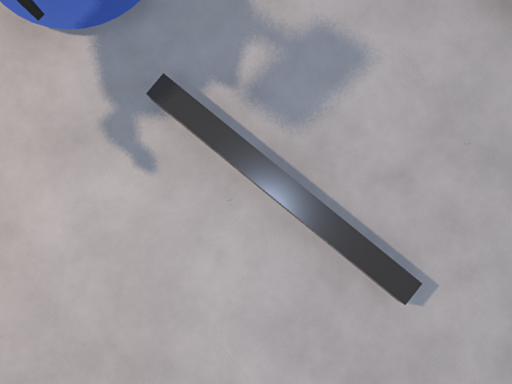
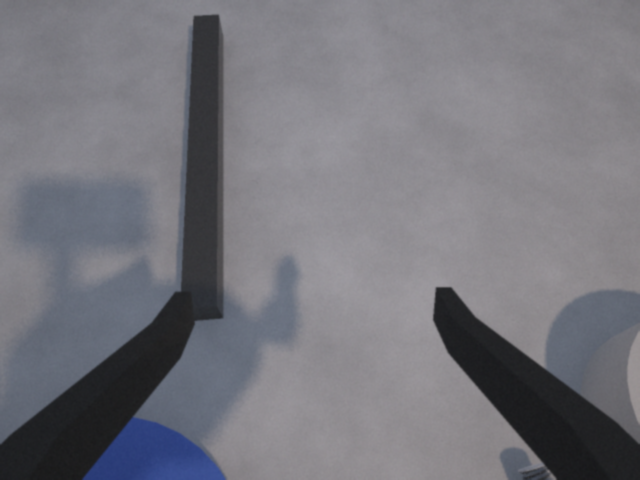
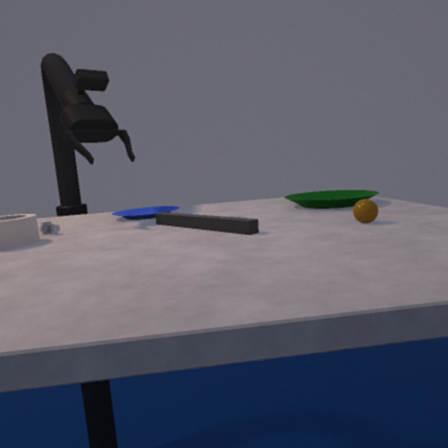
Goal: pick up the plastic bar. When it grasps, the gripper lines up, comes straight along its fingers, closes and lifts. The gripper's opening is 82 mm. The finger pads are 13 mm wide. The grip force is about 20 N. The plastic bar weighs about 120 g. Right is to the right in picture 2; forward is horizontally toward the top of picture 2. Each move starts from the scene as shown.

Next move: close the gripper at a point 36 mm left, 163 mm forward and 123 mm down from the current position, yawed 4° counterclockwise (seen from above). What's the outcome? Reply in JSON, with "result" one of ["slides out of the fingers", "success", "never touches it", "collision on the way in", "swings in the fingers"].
{"result": "collision on the way in"}

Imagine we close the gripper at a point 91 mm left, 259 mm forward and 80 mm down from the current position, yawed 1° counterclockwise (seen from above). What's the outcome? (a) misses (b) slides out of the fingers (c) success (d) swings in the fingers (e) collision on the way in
a

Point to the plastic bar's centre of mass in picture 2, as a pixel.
(206, 145)

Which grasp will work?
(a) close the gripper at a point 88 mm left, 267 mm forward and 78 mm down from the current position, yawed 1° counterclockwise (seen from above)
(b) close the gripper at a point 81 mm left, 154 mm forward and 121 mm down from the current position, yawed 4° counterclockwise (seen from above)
(b)

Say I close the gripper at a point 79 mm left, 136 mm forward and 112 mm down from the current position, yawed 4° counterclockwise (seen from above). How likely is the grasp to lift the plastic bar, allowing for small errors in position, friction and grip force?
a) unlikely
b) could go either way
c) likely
b

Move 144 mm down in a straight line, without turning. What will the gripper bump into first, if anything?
The table
